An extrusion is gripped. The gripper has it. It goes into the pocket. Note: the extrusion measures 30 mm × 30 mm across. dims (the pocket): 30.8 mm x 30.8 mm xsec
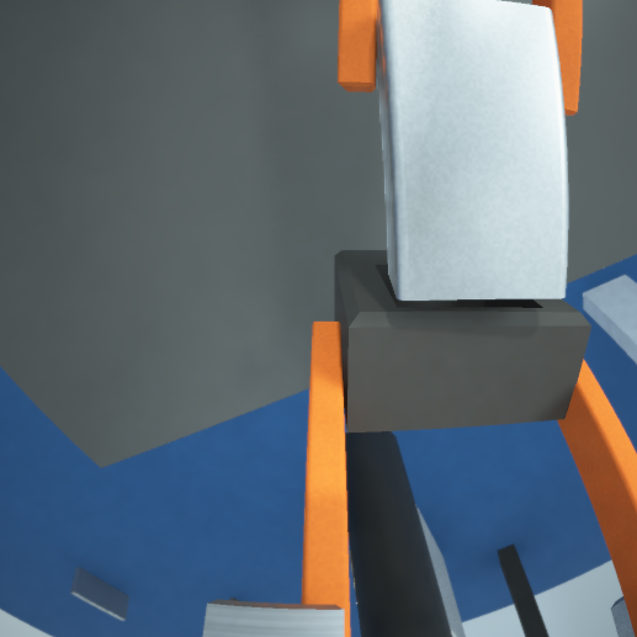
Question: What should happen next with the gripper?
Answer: Swing the extrusion's back end 5° right and 6° towards the camera, pivoting on its tip. Roll it 6° counterclockwise, as seen from its back end. Move the extrusion 3.3 mm left and 11.2 mm away from the camera. Then guide it straight in.

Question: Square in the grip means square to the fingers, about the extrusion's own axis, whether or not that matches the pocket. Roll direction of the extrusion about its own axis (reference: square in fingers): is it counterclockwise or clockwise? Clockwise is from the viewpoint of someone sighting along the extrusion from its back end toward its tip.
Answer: Counterclockwise

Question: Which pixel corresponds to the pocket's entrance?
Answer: (451, 283)

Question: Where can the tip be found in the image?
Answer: (467, 282)

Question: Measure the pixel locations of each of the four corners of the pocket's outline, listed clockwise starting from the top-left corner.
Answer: (374, 264), (489, 266), (544, 308), (397, 307)

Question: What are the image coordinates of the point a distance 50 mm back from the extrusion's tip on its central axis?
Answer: (454, 33)

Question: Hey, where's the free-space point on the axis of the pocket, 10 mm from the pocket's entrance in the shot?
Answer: (455, 239)

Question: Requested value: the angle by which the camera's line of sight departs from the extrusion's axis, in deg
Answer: 80°

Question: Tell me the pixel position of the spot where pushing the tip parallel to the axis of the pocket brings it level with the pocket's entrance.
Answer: (465, 300)

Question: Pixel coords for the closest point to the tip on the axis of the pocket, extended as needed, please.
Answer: (453, 266)
